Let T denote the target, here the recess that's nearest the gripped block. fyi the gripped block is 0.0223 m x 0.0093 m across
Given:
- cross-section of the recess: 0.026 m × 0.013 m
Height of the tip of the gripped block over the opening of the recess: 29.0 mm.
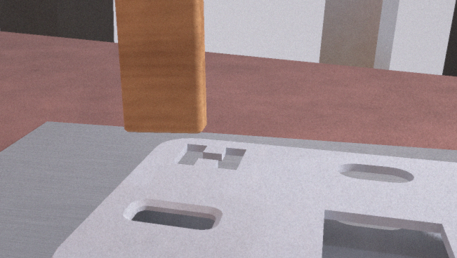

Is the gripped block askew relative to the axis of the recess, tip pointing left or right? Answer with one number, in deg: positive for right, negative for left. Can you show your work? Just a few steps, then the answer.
Tip at [165, 128]
30 mm back along its center line: [160, 19]
If it were straight, that would be at [166, 19]
The difference has a component of 6.5 px left
At about 3.81 px/mm, that's 6.5 / 3.81 = 1.7 mm
Its tail end leans asin(1.7 / 30) = 3° that way, so its tip points right
Final answer: 3
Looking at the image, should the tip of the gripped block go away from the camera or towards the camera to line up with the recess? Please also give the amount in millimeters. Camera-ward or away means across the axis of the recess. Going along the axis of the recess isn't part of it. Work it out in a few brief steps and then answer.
Tip at [165, 128], recess at [172, 213]
Gap along the axis ≈ 29.0 mm
Pushed straight in, it lands at [164, 221]
Its miss has a component of 8.6 px towards the camera
Scale that way ≈ 1.43 px/mm
Offset = 8.6 / 1.43 = 6.0 mm
Final answer: 6.0 mm away
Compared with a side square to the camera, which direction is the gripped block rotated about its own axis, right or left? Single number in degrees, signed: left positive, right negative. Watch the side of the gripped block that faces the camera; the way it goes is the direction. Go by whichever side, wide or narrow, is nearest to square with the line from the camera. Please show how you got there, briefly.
Across its tip, its midline runs from [130, 128] to [202, 129]
Square to the camera, that would run from [128, 130] to [202, 127]
So it's rolled about 15° left
Final answer: 15
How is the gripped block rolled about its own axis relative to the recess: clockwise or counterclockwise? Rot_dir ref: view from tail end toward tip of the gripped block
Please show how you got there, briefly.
Across its tip, its midline runs from [130, 128] to [202, 129]
Matched to the recess, that would run from [130, 127] to [202, 130]
So it's rolled about 2° counterclockwise
Final answer: counterclockwise
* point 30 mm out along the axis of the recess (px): [174, 119]
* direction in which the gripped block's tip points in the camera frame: [0.05, 0.94, 0.33]
